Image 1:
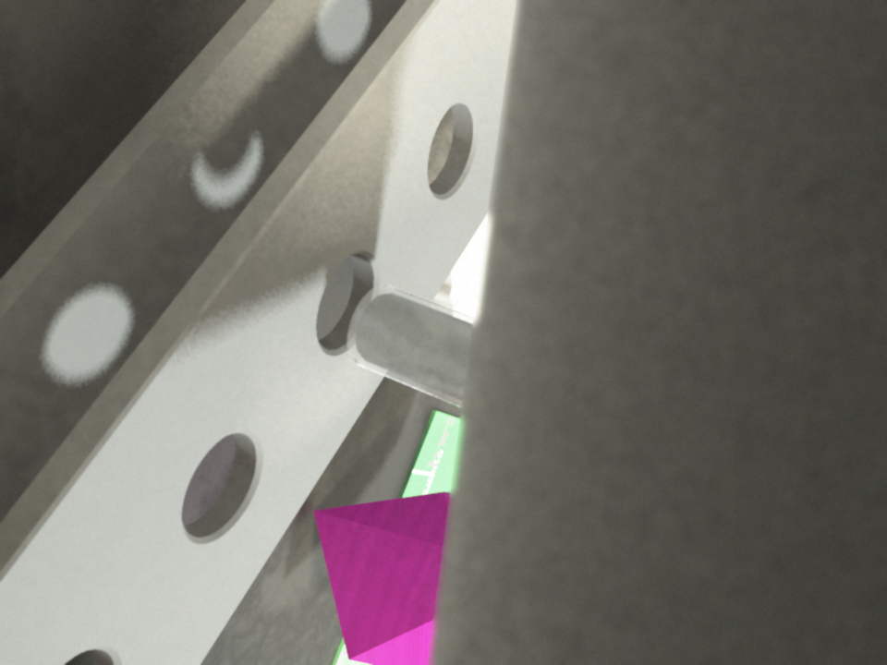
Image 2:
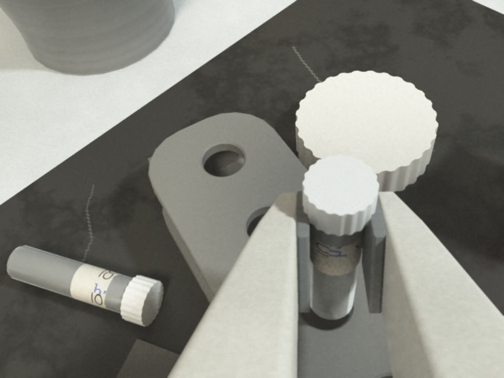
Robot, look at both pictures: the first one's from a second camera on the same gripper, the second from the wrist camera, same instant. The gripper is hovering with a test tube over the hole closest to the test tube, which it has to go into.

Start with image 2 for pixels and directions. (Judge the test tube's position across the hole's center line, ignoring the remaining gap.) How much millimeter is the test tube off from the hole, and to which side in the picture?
1.3 mm to the right
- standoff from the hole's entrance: 3.6 mm
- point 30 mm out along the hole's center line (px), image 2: [327, 242]
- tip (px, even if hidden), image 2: [330, 300]
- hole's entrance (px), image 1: [349, 303]
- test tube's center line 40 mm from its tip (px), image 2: [338, 208]
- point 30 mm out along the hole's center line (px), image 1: [561, 383]
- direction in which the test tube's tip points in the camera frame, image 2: [0.07, 0.59, 0.80]
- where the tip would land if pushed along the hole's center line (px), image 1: [345, 314]
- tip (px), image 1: [369, 323]
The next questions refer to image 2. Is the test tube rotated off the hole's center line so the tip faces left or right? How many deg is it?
left, 1°
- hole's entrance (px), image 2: [325, 304]
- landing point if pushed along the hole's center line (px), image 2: [330, 307]
